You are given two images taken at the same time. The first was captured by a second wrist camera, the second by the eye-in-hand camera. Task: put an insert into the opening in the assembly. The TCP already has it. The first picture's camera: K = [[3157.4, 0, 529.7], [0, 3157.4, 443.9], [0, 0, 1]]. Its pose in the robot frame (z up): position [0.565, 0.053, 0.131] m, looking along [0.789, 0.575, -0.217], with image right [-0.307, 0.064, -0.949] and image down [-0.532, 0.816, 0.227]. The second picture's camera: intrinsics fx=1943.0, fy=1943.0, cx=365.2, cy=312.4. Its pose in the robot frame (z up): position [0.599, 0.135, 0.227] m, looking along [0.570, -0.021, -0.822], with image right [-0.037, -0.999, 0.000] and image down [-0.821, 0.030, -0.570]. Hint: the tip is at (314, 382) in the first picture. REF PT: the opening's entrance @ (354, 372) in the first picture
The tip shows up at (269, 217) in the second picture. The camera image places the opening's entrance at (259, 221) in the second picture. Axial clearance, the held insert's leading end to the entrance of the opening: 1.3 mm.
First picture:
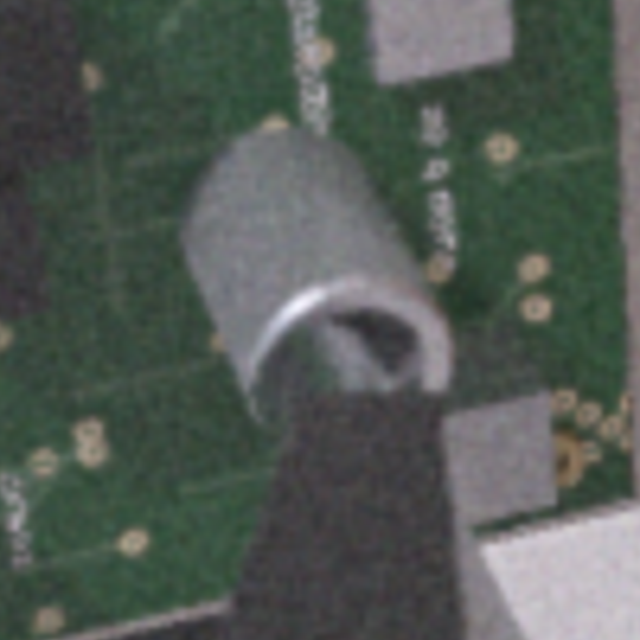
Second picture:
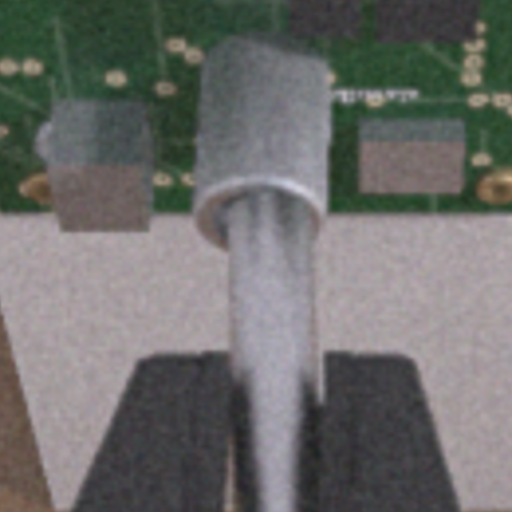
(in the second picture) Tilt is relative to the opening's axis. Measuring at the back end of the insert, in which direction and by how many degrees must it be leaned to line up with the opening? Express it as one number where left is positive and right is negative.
+3.1°

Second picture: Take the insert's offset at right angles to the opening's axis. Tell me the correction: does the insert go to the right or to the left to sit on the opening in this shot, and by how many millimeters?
To the left, 0.8 millimeters

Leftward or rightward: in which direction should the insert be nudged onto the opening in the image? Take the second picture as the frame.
Leftward

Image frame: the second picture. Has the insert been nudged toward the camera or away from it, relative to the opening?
Toward it

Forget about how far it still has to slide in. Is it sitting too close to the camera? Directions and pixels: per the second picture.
Yes
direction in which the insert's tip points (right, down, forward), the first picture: [-0.30, -0.52, 0.80]
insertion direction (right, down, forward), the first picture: [-0.31, -0.56, 0.77]
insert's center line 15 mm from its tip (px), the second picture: (274, 378)
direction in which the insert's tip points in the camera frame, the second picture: [-0.05, -0.82, 0.57]
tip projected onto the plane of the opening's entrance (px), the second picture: (270, 204)
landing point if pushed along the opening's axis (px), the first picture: (307, 367)

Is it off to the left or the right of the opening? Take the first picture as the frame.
left

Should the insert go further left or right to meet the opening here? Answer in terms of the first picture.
right
